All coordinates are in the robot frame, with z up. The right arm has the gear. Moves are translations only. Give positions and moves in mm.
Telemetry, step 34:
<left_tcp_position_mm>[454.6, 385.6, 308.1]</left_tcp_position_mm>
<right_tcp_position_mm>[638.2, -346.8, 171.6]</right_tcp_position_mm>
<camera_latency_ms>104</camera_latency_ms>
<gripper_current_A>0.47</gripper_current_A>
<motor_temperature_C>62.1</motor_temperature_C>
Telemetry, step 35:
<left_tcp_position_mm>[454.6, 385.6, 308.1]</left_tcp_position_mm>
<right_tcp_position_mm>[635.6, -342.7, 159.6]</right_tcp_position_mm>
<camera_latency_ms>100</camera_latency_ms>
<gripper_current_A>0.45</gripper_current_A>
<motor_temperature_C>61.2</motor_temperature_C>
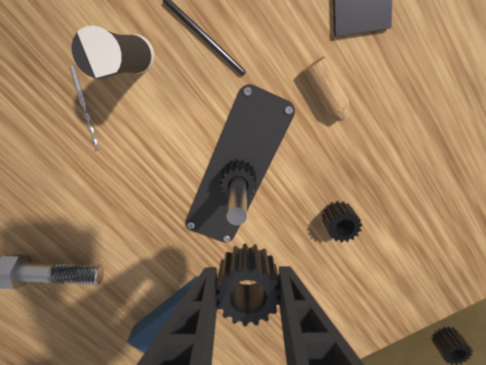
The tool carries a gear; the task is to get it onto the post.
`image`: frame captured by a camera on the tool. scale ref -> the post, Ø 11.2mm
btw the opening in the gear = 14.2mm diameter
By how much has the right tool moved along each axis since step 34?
[-2.6, 4.1, -12.0]
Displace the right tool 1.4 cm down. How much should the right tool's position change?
[0.0, 0.0, -14.0]
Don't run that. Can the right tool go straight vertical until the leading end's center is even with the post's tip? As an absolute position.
[635.6, -342.7, 120.0]
